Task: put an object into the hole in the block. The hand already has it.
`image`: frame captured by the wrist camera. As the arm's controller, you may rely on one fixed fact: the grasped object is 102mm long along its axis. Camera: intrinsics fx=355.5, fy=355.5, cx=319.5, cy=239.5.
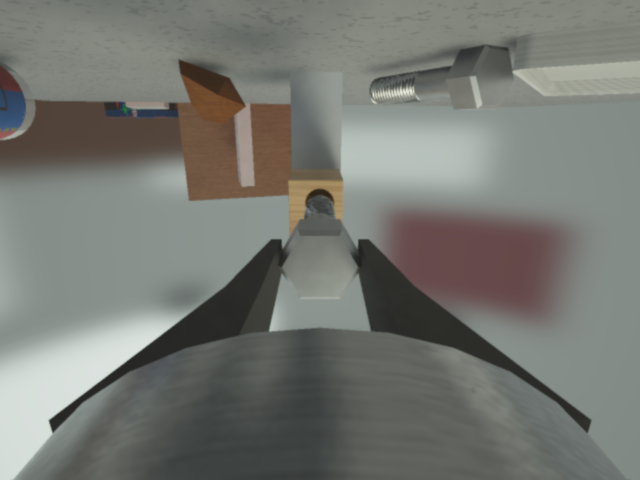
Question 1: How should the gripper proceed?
It's lined up and straight, so slide it straight in.

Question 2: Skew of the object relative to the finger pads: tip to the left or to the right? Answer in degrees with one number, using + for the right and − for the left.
0
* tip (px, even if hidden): (319, 209)
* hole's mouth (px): (319, 203)
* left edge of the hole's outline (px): (305, 203)
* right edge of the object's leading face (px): (333, 209)
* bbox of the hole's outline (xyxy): [305, 188, 334, 217]
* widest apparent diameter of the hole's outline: 29 px
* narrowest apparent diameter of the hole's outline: 29 px
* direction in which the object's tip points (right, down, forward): [0.00, -0.32, 0.95]

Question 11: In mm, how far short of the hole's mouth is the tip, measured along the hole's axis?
Hard to tell when looking along the axis: probably 0 to 26 mm. A look from the side would settle it.
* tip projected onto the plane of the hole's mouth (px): (319, 203)
